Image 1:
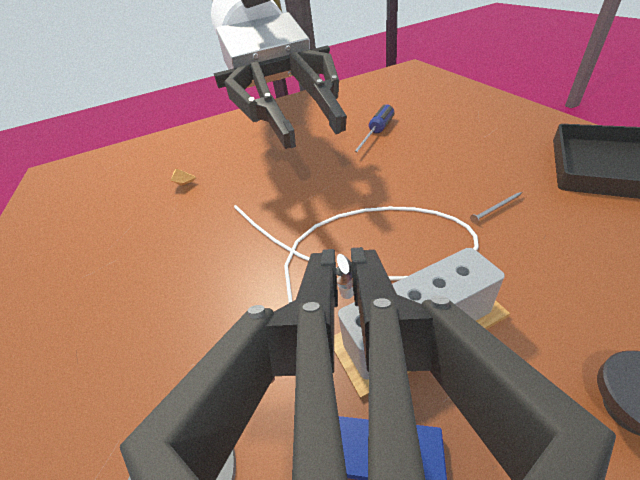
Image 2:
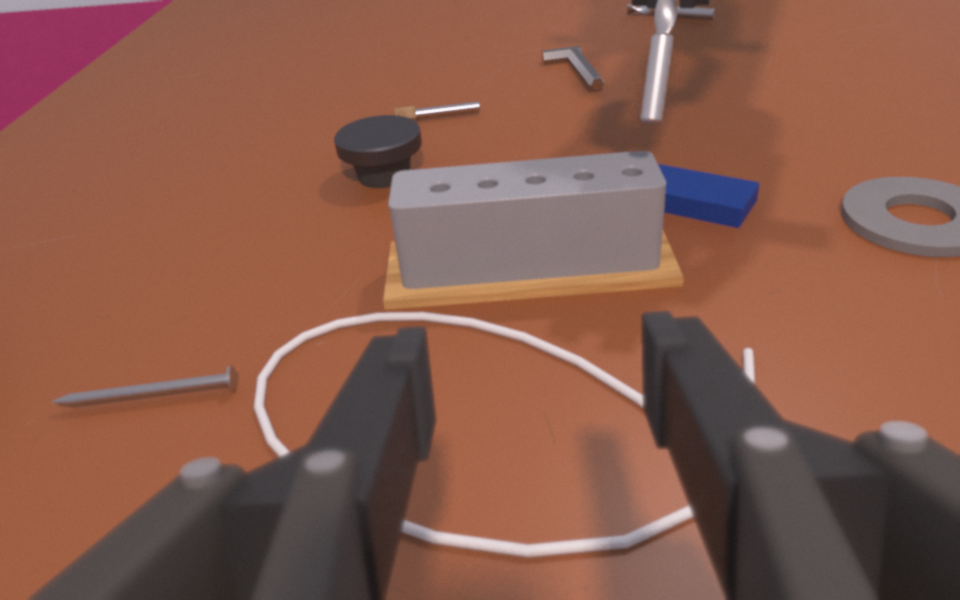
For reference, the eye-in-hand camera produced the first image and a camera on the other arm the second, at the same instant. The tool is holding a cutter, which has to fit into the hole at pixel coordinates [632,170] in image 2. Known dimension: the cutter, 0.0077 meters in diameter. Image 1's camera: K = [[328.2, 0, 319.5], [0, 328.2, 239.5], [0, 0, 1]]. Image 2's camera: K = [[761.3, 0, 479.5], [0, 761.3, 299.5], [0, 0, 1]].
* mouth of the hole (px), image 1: (362, 320)
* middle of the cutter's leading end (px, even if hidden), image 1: (346, 292)
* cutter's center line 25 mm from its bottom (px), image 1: (345, 284)
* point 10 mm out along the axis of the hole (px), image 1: (361, 311)
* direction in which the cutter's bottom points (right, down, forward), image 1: [0.10, 0.31, 0.95]
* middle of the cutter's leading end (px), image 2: (650, 121)
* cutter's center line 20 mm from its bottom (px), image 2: (658, 63)
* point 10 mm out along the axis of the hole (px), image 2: (633, 146)
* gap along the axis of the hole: 22.3 mm
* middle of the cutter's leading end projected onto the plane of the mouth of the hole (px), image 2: (647, 178)
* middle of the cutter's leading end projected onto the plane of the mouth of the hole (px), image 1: (349, 315)
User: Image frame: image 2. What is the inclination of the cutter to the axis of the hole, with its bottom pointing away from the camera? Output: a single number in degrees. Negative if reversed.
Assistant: -28
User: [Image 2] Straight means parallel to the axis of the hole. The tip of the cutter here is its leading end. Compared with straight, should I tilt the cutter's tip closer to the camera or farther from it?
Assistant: Farther from the camera.
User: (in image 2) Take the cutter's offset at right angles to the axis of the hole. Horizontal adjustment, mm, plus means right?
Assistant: -5.9 mm
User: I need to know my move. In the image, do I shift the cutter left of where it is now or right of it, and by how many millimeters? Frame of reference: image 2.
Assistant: Left of it, 5.9 mm
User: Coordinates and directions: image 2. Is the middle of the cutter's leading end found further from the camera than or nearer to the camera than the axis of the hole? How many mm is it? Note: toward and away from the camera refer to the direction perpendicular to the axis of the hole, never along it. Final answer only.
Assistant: 6.0 mm nearer
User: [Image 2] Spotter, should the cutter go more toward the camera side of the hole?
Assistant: No
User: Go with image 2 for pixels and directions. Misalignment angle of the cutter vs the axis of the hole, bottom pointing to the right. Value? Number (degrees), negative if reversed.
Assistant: -5
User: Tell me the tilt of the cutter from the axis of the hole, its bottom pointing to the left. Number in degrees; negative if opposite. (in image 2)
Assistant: +5
